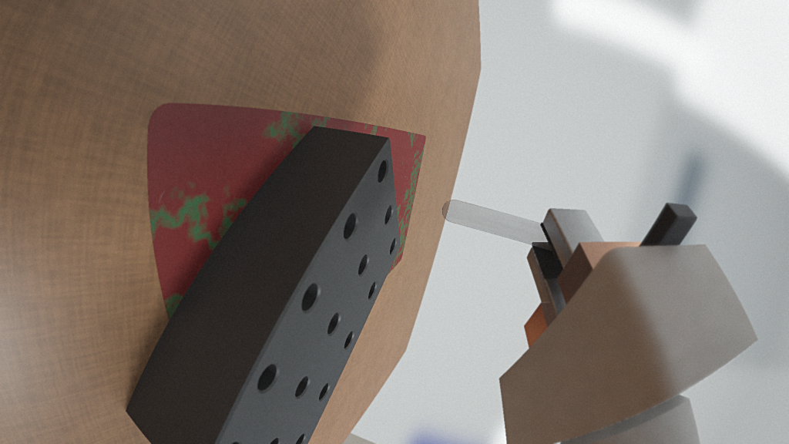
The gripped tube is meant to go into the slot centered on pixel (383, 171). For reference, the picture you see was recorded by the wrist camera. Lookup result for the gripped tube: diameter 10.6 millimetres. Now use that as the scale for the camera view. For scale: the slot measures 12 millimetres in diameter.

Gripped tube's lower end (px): [442, 208]
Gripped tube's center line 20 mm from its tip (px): [484, 219]
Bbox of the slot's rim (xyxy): [378, 160, 387, 183]
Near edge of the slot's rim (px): [379, 170]
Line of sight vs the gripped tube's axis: 83°
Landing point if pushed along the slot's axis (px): [372, 190]
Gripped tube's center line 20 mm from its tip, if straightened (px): [484, 219]
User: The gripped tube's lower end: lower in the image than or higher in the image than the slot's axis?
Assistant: Lower
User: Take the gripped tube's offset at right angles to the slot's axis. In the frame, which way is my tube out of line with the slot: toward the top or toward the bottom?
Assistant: bottom
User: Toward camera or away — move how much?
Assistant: 8.5 mm away from the camera.
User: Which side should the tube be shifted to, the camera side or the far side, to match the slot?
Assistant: The far side, 8.5 mm.
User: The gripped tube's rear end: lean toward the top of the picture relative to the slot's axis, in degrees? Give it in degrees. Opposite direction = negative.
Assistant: 0
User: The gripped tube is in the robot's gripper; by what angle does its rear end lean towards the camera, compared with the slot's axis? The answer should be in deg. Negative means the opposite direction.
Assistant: 0
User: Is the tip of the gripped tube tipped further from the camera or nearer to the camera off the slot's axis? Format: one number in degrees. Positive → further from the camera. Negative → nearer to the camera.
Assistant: 0
